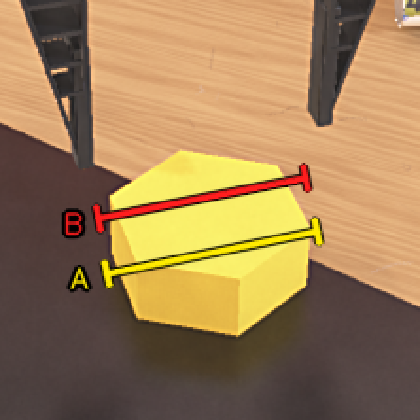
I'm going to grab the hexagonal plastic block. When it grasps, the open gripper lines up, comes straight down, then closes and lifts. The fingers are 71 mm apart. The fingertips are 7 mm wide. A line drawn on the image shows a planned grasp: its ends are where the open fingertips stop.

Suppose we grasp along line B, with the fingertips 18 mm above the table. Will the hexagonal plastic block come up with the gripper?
Yes
